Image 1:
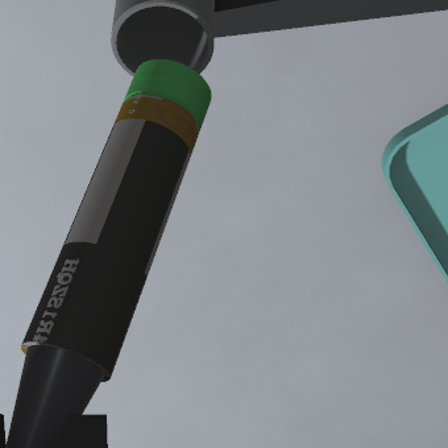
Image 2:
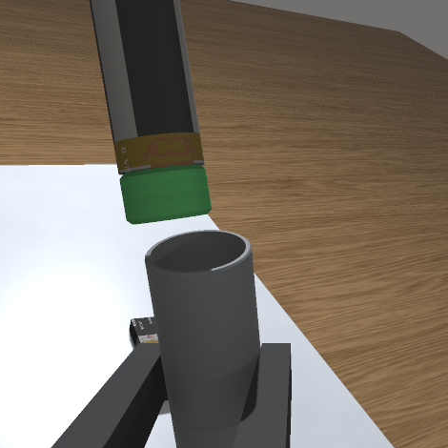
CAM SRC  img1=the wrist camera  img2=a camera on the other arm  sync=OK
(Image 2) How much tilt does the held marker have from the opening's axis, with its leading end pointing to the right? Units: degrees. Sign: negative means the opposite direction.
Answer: 1
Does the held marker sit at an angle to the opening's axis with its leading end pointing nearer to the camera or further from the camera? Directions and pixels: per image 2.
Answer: Nearer
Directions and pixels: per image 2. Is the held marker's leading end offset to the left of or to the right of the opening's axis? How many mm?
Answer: Left, 5.0 mm
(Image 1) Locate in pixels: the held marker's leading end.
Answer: (174, 83)
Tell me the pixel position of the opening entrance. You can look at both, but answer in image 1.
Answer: (162, 45)
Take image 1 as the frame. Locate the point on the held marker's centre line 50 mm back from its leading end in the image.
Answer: (98, 278)
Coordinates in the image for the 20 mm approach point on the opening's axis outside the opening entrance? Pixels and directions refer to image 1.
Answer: (158, 104)
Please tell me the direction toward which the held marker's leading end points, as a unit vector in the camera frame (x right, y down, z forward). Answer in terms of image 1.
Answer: [0.28, -0.86, 0.43]
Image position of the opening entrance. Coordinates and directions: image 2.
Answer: (198, 249)
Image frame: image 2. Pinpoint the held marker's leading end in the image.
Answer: (170, 219)
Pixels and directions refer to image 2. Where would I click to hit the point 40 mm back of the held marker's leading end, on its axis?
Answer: (139, 28)
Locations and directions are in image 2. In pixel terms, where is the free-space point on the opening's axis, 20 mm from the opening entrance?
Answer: (187, 163)
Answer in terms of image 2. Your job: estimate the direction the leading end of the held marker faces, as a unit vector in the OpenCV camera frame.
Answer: [0.13, 0.99, 0.09]
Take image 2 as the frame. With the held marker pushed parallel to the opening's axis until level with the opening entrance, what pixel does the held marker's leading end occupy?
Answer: (175, 253)
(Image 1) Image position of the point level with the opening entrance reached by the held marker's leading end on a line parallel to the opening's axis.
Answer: (175, 60)
